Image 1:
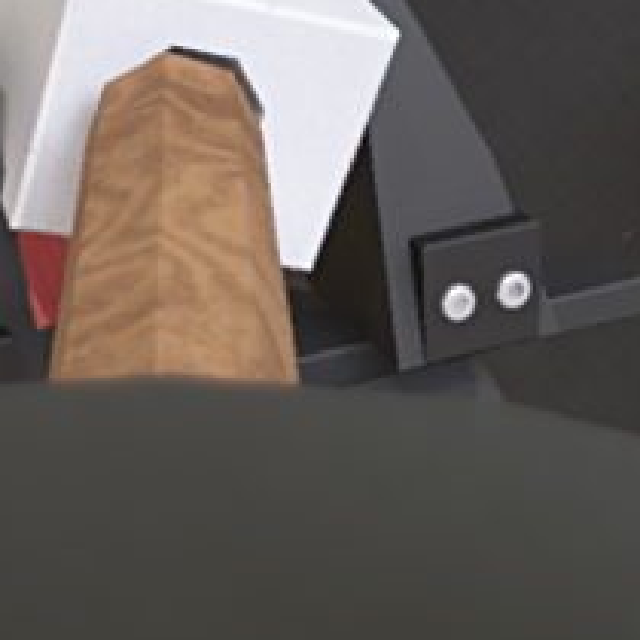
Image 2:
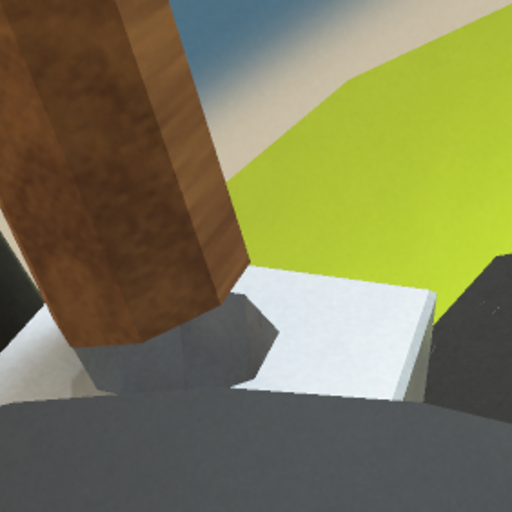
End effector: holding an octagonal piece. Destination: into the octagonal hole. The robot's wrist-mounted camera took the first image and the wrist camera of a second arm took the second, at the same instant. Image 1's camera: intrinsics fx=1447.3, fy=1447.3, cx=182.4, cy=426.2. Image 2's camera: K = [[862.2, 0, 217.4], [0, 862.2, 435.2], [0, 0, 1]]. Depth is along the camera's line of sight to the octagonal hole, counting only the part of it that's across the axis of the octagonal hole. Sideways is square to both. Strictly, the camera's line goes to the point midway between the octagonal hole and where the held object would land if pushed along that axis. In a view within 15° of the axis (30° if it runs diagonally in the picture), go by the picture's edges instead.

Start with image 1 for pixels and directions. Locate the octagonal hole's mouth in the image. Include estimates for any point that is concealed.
x=181, y=128

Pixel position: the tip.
x=174, y=139

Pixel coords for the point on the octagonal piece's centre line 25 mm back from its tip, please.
x=172, y=230

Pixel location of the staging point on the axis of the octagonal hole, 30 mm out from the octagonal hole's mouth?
x=258, y=254

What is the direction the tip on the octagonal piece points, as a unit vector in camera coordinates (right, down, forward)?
[0.00, -0.52, 0.85]

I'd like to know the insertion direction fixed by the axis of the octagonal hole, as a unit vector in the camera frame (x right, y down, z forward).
[-0.25, -0.57, 0.78]

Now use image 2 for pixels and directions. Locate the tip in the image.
x=149, y=291

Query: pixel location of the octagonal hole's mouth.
x=175, y=339

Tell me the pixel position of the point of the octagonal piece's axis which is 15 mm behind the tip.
x=89, y=137

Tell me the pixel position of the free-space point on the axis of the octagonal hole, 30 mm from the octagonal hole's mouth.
x=138, y=5

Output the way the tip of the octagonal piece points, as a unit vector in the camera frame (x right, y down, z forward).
[0.30, 0.78, 0.55]

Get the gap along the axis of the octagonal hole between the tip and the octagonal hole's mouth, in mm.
4.8

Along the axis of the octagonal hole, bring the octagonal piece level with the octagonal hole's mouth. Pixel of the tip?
x=155, y=333

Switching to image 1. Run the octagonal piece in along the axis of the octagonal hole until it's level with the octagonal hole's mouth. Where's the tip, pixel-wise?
x=163, y=121

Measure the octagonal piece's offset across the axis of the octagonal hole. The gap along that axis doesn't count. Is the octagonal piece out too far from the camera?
No

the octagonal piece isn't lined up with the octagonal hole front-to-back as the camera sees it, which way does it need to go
back, away from the camera

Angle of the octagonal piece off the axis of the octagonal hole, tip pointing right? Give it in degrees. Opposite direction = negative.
10

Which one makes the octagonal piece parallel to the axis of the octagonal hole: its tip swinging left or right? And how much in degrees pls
10 degrees left

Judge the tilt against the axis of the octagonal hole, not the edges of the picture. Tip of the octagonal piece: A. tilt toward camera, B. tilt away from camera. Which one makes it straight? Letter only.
A

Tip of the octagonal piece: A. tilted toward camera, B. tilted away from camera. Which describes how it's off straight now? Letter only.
B

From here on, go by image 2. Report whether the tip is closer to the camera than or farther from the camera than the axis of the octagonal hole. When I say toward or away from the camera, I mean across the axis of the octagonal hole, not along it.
Farther

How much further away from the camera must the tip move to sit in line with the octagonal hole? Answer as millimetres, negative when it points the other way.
-1.4

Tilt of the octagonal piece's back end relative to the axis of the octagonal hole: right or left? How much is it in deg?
13 degrees left

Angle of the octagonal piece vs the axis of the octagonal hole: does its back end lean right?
No
